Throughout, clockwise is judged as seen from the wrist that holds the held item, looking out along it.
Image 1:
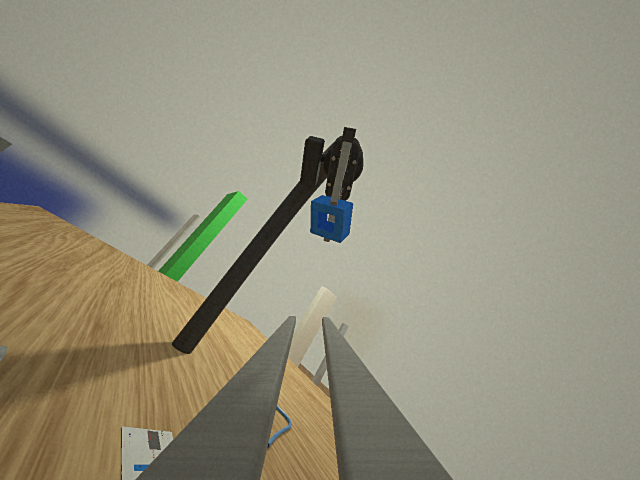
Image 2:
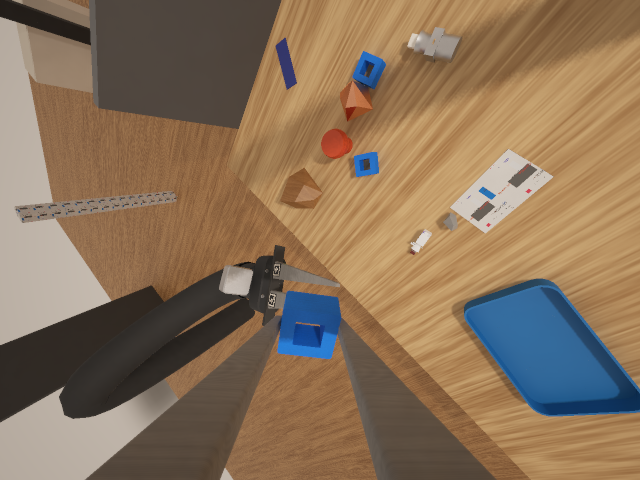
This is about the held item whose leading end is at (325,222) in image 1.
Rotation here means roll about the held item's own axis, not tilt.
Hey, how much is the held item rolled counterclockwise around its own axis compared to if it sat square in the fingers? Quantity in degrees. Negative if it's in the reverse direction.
-7
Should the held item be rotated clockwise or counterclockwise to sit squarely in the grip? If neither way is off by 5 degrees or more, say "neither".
counterclockwise
